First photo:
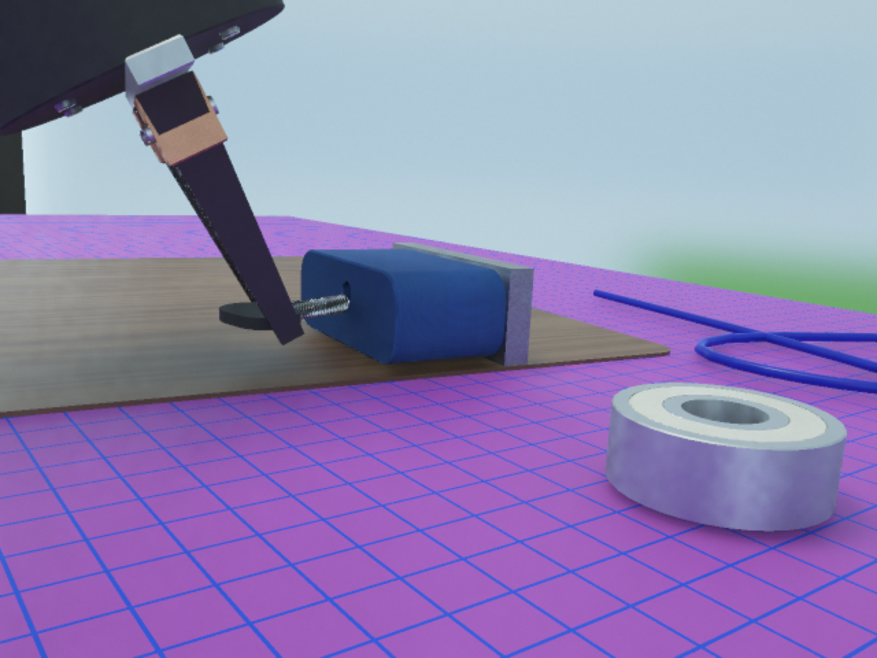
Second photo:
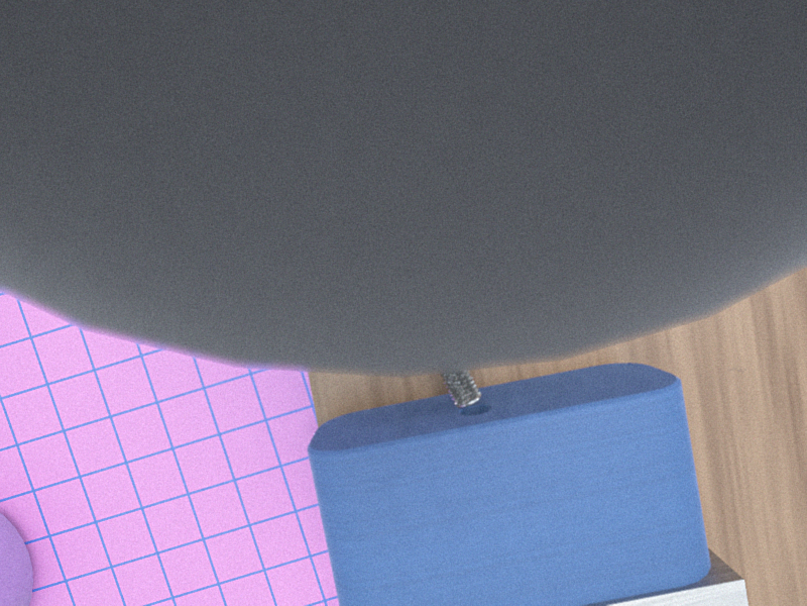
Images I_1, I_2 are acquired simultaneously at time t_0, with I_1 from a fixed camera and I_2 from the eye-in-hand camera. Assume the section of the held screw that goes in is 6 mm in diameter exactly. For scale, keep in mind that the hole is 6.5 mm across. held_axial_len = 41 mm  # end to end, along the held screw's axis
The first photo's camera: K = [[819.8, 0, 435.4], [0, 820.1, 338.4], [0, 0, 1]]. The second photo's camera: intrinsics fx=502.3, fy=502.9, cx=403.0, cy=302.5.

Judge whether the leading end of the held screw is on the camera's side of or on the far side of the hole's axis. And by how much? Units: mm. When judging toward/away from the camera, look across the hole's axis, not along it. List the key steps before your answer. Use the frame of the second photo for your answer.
The second photo: tip at (469, 401), hole at (474, 410)
The first photo: tip at (344, 303), hole at (346, 291)
Let g be the gap along the axis, d the offset away from the second photo's camera, and s the offset to the right in the second photo
s ≈ -0.8 mm
In the second photo it looks 1.9 mm out along the axis: 0.96 g + 0.28 d = 1.9
In the first photo it looks 3.7 mm across the axis (down is positive): 0.97 d - 0.26 s = 3.7
Solving: g = 0.9 mm, d = 3.6 mm
=> 3.6 mm to the far side

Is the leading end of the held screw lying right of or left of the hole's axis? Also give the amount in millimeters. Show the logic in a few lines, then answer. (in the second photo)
Tip at (469, 401), hole at (474, 410)
Gap along the axis ≈ 0.9 mm
Pushed straight in, it lands at (470, 405)
Its miss has a component of 4.0 px left
Scale that way ≈ 4.85 px/mm
Offset = 4.0 / 4.85 = 0.8 mm
=> 0.8 mm left

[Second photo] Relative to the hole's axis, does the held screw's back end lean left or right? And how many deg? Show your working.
Tip at (469, 401)
10 mm back along its center line: (447, 359)
If it were straight, that would be at (460, 355)
The difference has a component of 13.7 px left
At about 4.77 px/mm, that's 13.7 / 4.77 = 2.9 mm
Its back end leans asin(2.9 / 10) = 17° that way, so its tip points right
=> 17° left
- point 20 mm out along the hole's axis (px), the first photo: (286, 293)
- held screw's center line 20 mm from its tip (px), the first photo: (293, 310)
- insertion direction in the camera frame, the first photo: [0.87, -0.06, 0.50]
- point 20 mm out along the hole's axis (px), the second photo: (457, 313)
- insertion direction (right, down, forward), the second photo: [0.19, 0.98, 0.06]
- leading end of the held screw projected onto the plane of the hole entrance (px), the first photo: (346, 303)
